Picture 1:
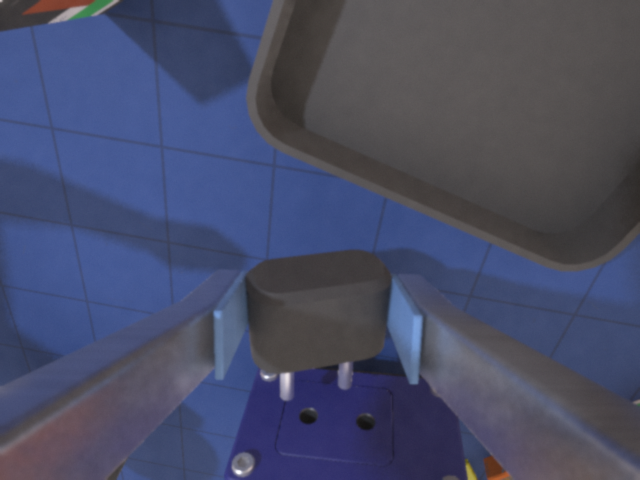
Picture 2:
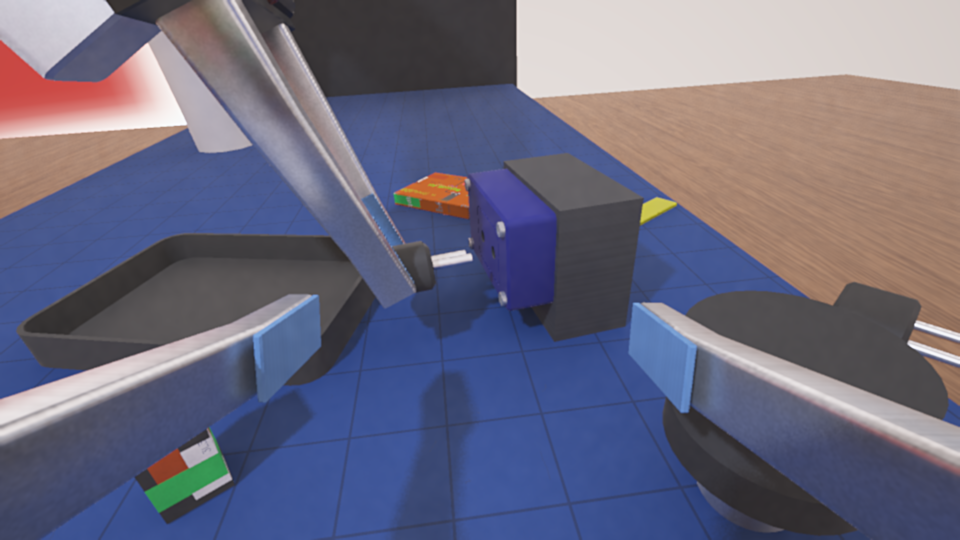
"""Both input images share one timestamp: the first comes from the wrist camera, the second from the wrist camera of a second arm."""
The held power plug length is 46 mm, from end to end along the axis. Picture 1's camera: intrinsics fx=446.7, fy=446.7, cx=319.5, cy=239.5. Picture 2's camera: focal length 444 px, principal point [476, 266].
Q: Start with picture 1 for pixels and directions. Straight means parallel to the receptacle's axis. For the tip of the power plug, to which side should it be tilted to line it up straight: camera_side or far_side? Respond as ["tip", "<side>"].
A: ["tip", "far_side"]
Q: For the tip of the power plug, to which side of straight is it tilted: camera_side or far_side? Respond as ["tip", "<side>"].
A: ["tip", "camera_side"]
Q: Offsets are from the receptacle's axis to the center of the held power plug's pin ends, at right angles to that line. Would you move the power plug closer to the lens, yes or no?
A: Yes
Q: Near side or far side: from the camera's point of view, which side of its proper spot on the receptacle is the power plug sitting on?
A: Far side
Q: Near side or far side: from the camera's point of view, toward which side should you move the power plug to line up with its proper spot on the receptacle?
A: Near side
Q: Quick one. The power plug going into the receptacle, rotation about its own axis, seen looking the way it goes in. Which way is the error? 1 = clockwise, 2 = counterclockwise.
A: 2
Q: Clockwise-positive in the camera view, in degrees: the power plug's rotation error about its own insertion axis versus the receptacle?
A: -22°
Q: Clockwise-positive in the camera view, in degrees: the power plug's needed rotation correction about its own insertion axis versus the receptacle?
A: 22°
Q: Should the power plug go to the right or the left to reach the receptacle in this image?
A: The right
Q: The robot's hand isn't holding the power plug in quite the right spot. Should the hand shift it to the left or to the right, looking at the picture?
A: It should shift it to the right.
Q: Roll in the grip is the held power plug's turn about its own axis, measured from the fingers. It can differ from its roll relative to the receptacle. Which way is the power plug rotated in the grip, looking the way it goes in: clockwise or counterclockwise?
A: counterclockwise
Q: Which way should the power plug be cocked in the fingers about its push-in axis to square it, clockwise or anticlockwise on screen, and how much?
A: clockwise, 15°
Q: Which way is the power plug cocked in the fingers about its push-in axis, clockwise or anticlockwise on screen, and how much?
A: anticlockwise, 15°
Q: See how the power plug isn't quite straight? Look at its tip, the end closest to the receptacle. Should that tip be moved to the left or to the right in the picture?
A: Right
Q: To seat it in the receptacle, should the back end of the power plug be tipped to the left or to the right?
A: left
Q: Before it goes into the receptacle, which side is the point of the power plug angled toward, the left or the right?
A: It's angled toward the left.
